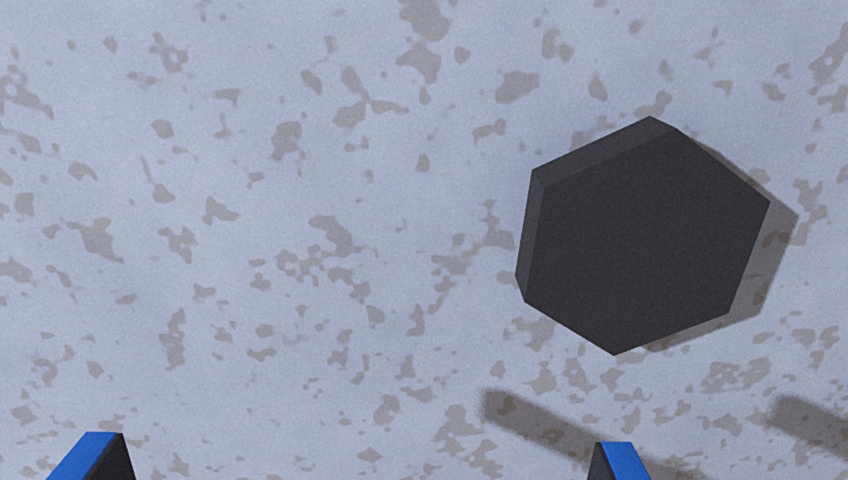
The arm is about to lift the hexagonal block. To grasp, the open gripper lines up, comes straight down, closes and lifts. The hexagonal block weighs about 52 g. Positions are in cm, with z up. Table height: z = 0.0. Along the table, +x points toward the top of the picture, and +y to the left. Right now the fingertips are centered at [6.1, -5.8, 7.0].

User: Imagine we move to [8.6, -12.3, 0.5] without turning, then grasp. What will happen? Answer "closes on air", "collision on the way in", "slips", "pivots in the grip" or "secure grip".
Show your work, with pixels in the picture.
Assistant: Open fingertips: [434, 224] and [743, 232]
Their height above the table: 0.5 cm
Way in: clear.
The fingers overlap it by 1.2 cm from their tips.
Width at the pads: 6.2 cm
Once gripped, the pads press on it head-on.
Weight: about 52 g
Center of mass: [630, 241], 0.3 cm horizontally from the middle of where it's gripped
The pads can hold that.
Answer: secure grip

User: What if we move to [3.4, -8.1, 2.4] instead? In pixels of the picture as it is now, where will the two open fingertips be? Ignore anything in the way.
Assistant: [301, 400] and [605, 406]

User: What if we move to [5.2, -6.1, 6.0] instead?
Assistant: [173, 449] and [578, 457]
